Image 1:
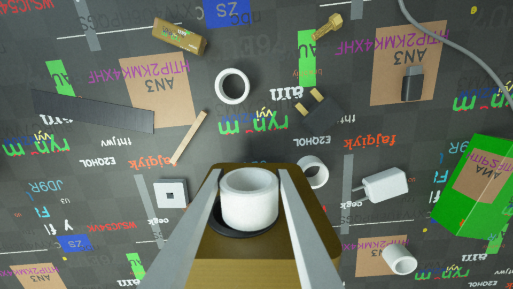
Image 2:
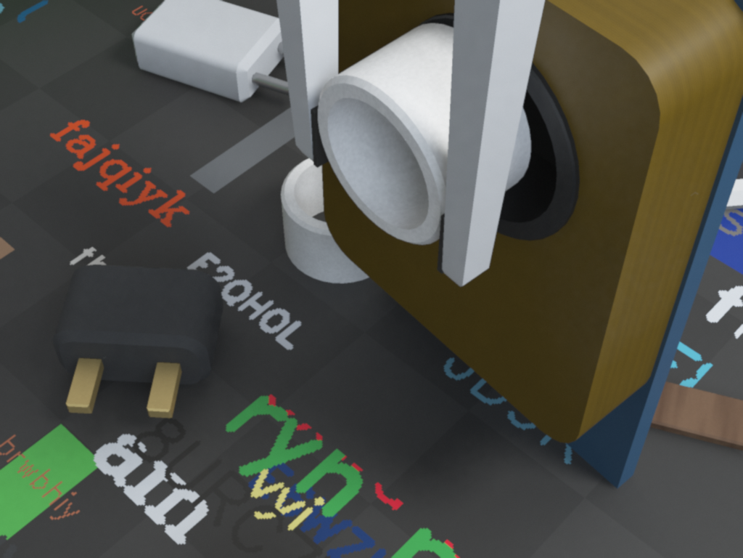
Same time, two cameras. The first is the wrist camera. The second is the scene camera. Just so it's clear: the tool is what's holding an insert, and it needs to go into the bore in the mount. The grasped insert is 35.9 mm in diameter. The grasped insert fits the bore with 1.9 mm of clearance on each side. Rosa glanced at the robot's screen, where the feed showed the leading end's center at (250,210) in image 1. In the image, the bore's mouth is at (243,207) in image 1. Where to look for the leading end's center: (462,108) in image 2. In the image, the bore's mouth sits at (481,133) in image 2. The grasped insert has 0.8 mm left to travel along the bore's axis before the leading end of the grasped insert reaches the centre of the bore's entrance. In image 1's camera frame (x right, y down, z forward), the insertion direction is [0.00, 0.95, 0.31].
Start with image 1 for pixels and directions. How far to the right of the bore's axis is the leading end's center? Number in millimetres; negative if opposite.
5

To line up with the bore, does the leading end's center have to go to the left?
Yes

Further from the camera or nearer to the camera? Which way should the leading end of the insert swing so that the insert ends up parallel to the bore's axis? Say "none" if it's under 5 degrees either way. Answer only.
none

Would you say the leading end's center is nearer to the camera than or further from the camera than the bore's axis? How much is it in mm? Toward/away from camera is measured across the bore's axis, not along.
Nearer, 4 mm

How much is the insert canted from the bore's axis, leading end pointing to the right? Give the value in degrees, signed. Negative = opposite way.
2

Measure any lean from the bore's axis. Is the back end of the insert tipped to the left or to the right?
left
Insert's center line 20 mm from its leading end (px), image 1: (249,182)
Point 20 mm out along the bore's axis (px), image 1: (242,181)
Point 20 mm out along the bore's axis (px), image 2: (405,180)
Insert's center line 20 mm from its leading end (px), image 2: (387,158)
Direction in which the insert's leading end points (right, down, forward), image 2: [0.74, -0.53, 0.42]
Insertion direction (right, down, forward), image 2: [0.76, -0.50, 0.42]
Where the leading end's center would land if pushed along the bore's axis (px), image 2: (465,106)
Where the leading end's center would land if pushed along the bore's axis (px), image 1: (250,211)

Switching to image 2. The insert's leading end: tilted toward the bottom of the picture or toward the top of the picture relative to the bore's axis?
Up

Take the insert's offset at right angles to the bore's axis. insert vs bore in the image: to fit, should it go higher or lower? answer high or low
low

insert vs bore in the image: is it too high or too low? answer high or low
high
